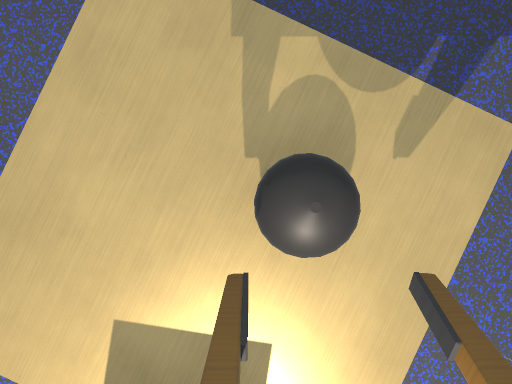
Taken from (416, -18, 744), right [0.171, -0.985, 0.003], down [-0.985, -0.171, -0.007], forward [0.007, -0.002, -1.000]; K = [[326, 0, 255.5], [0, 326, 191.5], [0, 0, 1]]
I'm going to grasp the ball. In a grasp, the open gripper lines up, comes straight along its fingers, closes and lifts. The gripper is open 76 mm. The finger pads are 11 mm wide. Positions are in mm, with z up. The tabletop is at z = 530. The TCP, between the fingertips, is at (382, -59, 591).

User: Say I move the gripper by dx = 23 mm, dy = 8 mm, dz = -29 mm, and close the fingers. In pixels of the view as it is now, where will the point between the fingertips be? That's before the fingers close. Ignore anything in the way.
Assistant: (310, 223)

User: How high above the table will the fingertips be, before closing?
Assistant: 32 mm

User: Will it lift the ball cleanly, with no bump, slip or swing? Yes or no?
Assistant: Yes
